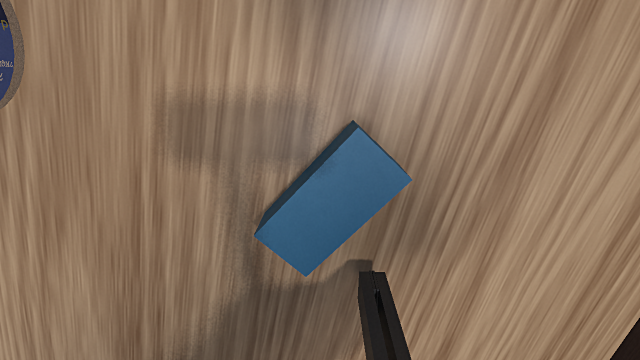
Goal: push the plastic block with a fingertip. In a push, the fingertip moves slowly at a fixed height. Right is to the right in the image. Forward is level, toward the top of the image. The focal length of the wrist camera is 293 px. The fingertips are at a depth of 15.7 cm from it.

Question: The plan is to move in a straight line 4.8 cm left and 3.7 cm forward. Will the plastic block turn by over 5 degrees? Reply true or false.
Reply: true

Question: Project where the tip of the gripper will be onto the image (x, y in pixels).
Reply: (278, 220)

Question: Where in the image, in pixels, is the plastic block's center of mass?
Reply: (329, 198)
